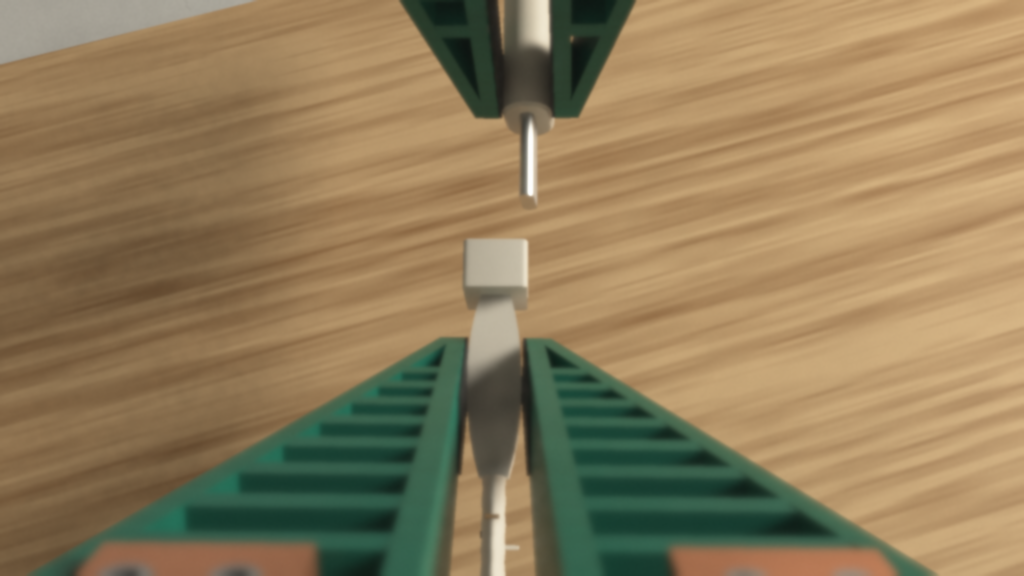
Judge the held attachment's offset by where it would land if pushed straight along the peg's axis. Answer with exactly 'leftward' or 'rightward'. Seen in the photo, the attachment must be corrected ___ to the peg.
rightward

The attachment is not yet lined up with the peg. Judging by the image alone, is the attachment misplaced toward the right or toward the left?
Toward the left
